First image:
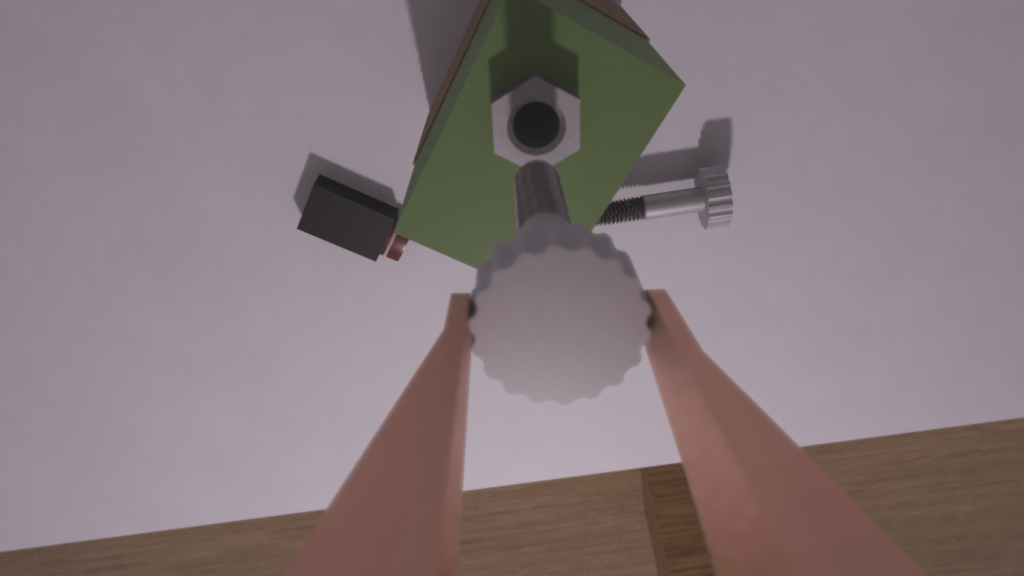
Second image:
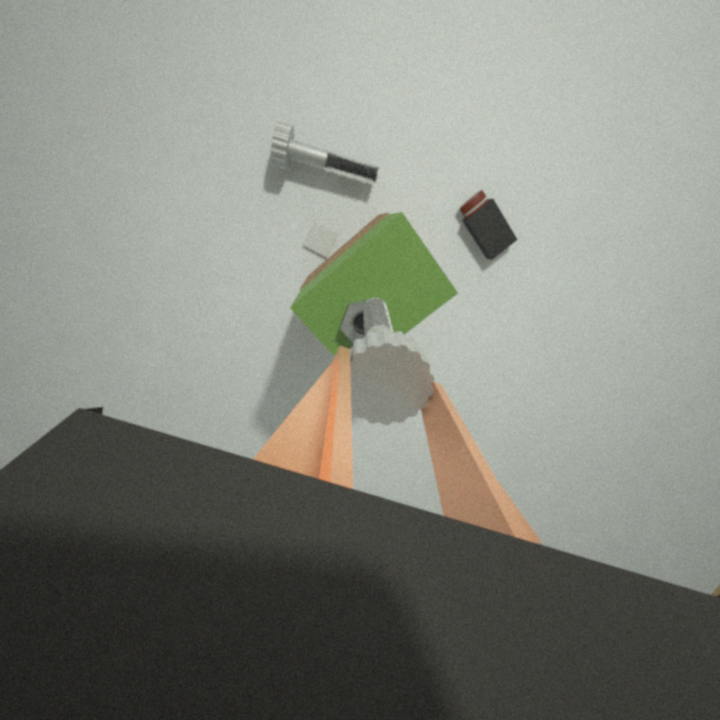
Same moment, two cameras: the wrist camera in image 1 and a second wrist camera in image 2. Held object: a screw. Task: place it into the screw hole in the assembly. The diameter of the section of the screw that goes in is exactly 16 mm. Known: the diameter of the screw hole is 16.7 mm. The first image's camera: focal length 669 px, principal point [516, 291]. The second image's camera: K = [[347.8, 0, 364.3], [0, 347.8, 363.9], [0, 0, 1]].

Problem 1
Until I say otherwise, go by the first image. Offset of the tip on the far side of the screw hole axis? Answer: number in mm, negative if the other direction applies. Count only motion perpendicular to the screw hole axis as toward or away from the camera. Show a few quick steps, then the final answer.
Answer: The first image: tip at [536, 181], screw hole at [536, 127]
The second image: tip at [375, 308], screw hole at [364, 324]
Let g be the gap along the axis, d the offset away from the first image's camera, and s the offset to the right in the first image
s ≈ -2.0 mm
In the first image it looks 18.2 mm out along the axis: 0.31 g + 0.95 d + 0.01 s = 18.2
In the second image it looks -8.6 mm out along the axis: 0.28 g - 0.84 d - 0.46 s = -8.6
Solving: g = 11.9 mm, d = 15.3 mm
Answer: 15.3
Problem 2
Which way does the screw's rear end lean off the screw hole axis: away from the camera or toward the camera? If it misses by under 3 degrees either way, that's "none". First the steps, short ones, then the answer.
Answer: Tip at [536, 181]
50 mm back along its center line: [545, 236]
If it were straight, that would be at [544, 250]
The difference has a component of 13.9 px toward the camera
At about 3.16 px/mm, that's 13.9 / 3.16 = 4.4 mm
Its rear end leans asin(4.4 / 50) = 5° that way, so its tip points away from the camera
Answer: toward
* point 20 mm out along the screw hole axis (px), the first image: [539, 146]
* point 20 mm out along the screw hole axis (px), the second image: [366, 332]
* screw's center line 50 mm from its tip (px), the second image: [379, 337]
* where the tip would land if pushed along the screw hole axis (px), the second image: [373, 304]
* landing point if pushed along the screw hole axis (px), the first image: [535, 168]
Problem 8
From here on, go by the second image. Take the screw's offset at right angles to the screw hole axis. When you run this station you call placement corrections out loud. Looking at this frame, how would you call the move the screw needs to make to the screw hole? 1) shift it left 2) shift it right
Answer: 1
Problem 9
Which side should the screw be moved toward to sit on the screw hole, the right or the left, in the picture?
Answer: left
